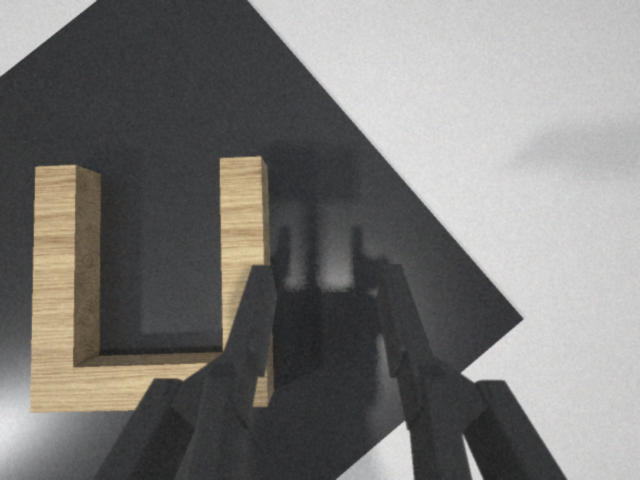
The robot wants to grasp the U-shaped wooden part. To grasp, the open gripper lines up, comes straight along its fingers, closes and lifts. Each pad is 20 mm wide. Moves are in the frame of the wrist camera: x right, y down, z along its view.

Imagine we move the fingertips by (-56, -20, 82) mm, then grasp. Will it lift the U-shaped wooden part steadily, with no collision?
Yes
